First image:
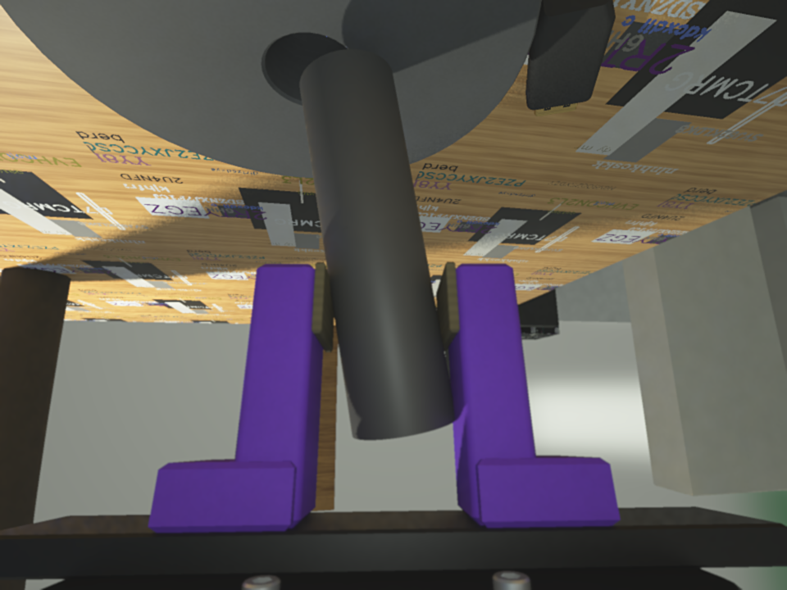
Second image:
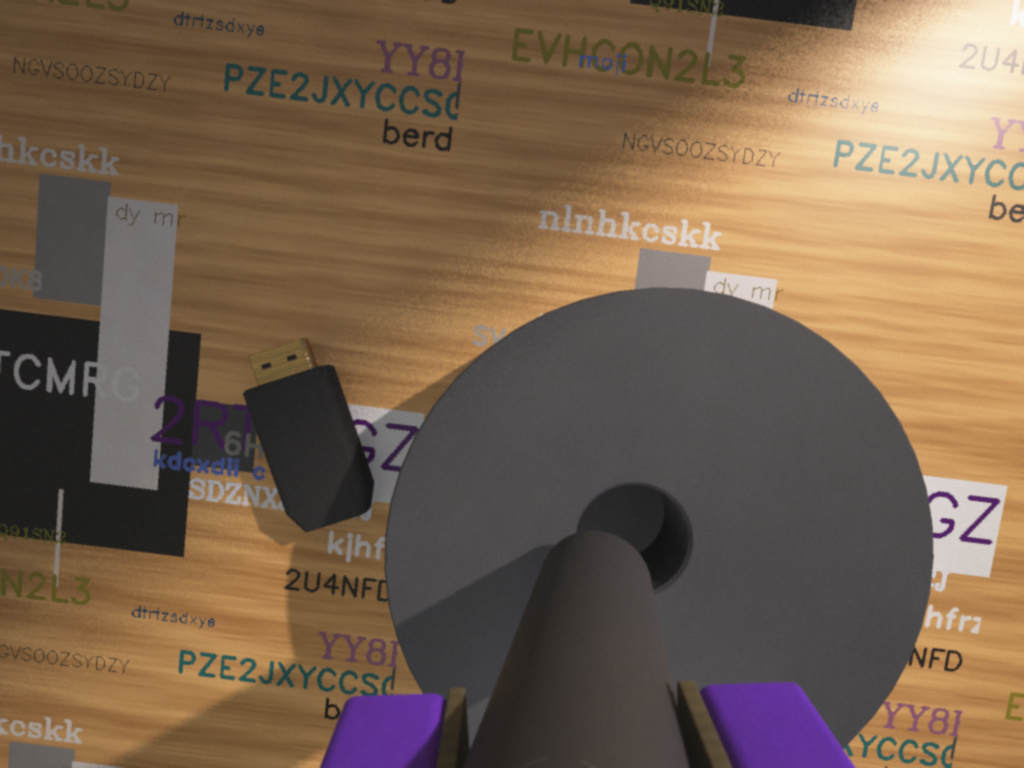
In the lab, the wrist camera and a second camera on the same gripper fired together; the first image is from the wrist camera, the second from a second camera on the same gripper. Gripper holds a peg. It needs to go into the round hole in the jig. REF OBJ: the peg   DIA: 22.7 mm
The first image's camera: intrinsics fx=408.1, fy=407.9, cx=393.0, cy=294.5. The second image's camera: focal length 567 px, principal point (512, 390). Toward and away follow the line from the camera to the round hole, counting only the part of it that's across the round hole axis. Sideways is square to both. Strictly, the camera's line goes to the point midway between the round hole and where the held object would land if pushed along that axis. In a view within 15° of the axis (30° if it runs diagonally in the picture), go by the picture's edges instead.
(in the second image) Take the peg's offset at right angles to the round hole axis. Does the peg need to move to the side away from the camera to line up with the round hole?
No
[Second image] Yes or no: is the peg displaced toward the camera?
No
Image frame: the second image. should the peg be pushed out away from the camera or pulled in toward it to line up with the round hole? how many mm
pulled in toward the camera, 2.2 mm
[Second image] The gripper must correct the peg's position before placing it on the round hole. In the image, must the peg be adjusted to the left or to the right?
To the right
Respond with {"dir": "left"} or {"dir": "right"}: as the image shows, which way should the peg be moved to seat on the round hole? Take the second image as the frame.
{"dir": "right"}
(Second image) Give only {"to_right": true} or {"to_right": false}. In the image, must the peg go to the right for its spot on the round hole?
{"to_right": true}
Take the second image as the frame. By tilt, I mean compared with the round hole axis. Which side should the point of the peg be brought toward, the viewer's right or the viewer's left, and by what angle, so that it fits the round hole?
The viewer's left, 7°
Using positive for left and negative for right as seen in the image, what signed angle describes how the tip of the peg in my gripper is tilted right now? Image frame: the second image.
-7°
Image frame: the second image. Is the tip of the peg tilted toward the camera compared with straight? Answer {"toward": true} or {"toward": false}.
{"toward": false}
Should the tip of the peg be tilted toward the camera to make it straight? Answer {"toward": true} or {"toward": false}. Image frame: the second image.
{"toward": true}
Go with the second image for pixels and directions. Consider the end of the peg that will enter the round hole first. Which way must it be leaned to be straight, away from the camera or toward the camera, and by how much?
Toward the camera, 8°
